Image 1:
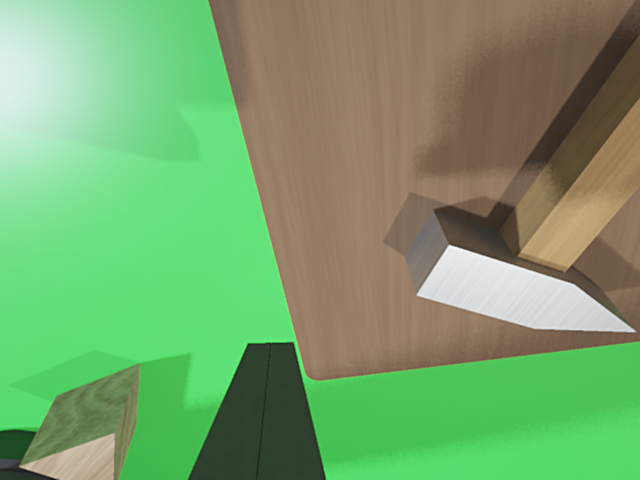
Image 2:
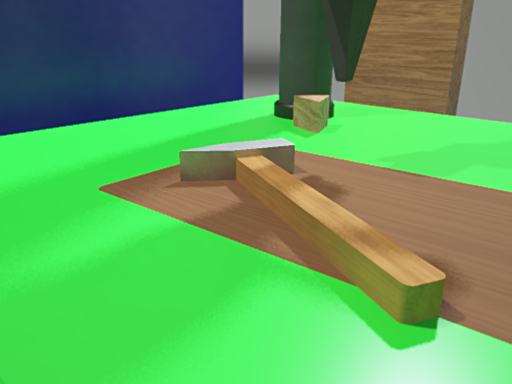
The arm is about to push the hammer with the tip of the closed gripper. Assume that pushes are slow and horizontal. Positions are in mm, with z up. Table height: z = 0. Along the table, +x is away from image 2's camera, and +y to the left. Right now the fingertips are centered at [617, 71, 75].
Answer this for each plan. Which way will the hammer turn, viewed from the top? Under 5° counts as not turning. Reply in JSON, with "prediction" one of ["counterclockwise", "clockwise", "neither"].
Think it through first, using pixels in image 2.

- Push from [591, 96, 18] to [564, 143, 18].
Center of mass: [252, 164]
Path: [316, 149] to [265, 157]
Looking along the push, its line passes 2 mm left of the center of mass.
That leaves almost no lever to turn it.
Answer: {"prediction": "neither"}
